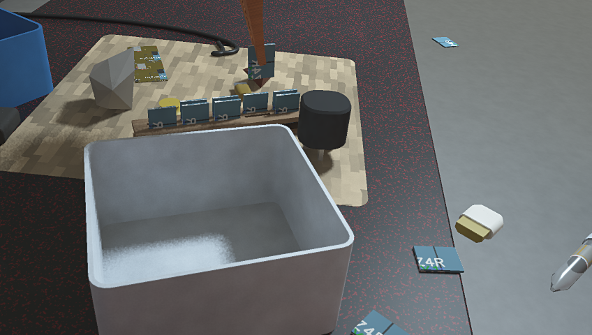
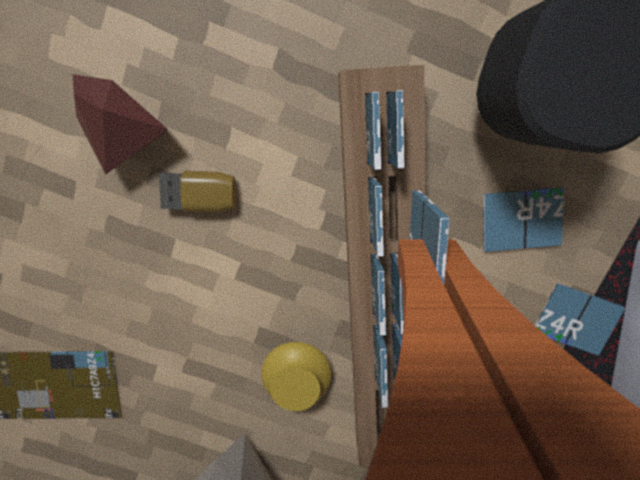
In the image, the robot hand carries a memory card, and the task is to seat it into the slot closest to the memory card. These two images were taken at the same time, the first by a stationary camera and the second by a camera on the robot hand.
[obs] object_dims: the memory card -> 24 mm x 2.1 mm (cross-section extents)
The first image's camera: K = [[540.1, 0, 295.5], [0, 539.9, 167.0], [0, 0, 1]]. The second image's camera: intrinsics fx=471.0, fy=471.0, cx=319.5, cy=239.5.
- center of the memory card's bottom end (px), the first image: (261, 78)
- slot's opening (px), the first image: (257, 115)
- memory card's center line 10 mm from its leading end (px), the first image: (261, 67)
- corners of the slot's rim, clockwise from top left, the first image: (244, 116), (269, 113), (270, 114), (245, 117)
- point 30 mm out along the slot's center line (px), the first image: (259, 86)
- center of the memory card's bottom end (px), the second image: (413, 230)
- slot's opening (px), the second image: (393, 209)
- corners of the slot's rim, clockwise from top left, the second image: (388, 175), (397, 175), (398, 241), (389, 242)
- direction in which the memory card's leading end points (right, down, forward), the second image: [-0.01, -0.29, 0.96]
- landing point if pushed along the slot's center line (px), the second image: (393, 205)
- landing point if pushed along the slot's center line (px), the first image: (258, 115)
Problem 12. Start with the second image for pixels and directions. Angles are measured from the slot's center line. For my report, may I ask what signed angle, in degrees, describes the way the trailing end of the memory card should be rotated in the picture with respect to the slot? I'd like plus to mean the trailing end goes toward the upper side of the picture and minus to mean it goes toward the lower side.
+2°
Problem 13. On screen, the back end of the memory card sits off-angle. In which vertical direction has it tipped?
Down
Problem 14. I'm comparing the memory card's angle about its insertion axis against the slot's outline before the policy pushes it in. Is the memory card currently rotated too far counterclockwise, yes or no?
No.
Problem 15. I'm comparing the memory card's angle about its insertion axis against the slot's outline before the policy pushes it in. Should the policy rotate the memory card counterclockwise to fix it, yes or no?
Yes.
